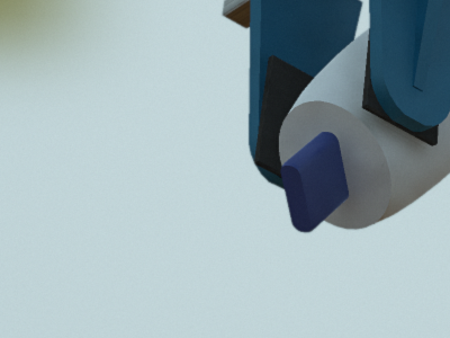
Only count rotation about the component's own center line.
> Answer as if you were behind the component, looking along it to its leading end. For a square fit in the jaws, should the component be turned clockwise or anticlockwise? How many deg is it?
28° clockwise
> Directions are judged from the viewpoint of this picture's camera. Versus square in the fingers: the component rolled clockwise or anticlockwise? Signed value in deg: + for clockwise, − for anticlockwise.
+28
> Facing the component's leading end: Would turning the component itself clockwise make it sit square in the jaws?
No
